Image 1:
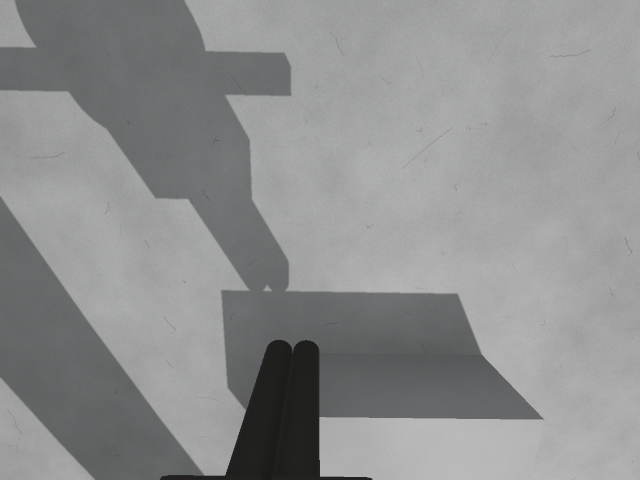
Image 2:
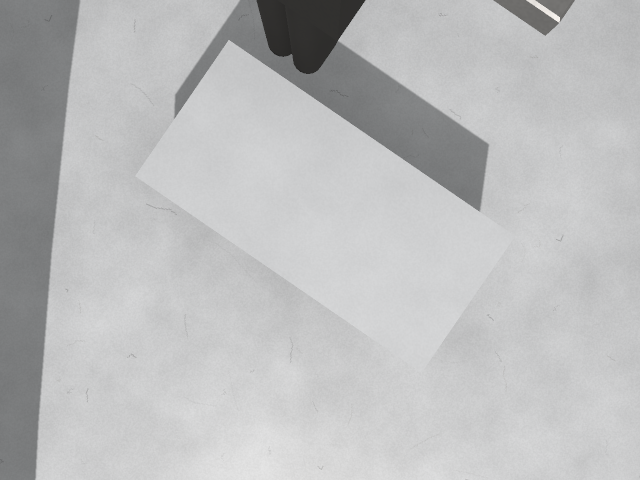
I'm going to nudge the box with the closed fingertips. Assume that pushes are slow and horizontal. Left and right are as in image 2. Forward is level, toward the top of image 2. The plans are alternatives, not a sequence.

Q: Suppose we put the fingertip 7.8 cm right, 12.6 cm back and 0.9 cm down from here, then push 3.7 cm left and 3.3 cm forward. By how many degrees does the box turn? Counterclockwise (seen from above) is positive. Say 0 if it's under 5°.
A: 0

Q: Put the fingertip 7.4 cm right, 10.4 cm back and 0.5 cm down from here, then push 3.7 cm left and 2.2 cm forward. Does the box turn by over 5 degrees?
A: No.

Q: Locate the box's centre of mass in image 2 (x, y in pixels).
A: (324, 210)

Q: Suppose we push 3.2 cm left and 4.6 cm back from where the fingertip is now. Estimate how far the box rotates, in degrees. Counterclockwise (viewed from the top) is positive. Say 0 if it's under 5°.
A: 33

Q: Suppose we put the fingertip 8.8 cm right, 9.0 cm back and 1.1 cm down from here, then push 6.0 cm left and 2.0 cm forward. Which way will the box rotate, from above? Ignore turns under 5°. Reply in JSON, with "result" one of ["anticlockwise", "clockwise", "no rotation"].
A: {"result": "no rotation"}

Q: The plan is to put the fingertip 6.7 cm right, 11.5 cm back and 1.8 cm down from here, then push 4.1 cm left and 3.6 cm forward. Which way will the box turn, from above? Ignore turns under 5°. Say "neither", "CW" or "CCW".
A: neither

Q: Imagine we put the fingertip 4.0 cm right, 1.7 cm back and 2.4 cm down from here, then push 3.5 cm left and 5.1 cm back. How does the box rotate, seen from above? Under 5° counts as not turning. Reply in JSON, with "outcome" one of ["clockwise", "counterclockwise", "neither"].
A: {"outcome": "neither"}

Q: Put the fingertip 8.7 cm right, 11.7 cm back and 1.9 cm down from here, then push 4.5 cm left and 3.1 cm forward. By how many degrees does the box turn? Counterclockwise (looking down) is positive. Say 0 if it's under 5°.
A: 0

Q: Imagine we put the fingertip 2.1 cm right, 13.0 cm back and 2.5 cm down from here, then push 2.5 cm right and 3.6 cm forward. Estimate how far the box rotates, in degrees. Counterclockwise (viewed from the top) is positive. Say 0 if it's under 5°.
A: 24

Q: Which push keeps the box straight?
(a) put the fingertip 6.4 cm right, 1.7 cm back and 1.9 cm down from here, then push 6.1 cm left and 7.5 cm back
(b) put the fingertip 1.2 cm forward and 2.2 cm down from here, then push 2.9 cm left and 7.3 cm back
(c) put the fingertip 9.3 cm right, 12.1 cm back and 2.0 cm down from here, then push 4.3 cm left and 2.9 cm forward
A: (c)

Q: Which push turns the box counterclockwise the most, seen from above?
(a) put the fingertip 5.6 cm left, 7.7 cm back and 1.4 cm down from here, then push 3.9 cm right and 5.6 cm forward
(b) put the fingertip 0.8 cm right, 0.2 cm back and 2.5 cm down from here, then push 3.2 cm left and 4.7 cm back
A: (b)
